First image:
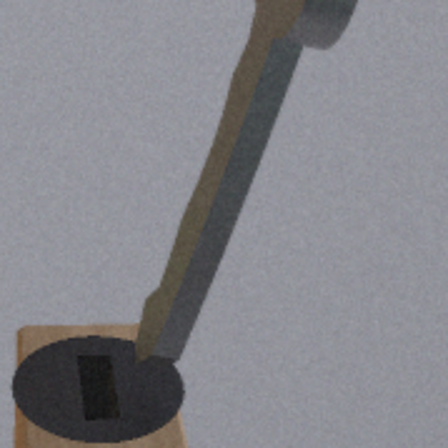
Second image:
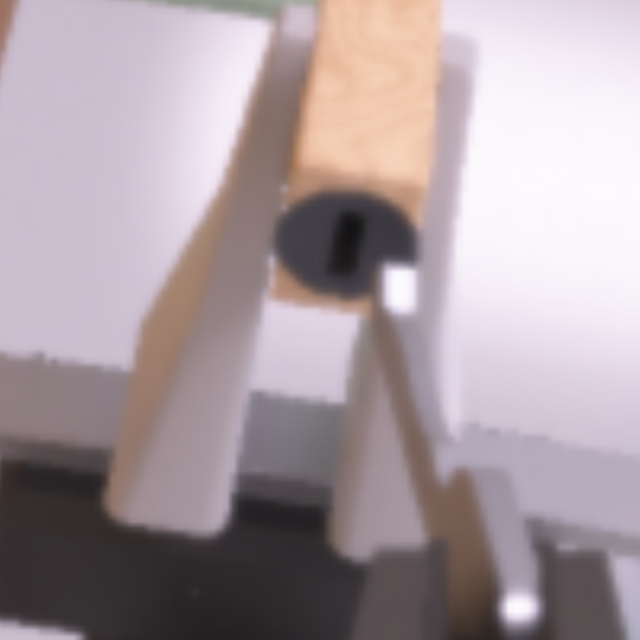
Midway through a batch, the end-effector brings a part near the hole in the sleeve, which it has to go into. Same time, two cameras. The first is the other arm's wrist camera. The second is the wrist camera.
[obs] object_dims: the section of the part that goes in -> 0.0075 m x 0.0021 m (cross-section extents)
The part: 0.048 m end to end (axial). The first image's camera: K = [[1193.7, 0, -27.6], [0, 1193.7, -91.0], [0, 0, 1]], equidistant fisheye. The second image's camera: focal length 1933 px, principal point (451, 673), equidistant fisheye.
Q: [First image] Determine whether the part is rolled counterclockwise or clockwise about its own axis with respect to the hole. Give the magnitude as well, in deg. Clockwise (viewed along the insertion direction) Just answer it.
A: clockwise, 3°
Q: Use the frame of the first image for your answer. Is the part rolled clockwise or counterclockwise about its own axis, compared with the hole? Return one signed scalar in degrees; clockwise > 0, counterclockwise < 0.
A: 3
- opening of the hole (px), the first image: (98, 386)
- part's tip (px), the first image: (149, 358)
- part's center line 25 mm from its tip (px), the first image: (259, 72)
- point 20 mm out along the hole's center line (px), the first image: (112, 166)
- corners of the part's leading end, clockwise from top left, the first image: (135, 346), (161, 352), (163, 369), (136, 364)
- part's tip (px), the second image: (385, 273)
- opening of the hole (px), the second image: (346, 244)
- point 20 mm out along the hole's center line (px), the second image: (329, 397)
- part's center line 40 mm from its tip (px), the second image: (480, 622)
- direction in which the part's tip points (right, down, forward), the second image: [-0.21, -0.81, 0.55]
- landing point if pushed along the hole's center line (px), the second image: (386, 252)
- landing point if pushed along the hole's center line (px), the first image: (146, 386)
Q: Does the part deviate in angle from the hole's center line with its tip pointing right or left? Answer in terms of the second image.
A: left
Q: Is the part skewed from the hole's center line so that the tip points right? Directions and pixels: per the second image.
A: no
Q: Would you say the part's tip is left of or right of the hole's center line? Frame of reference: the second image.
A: right
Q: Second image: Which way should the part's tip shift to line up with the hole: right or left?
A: left
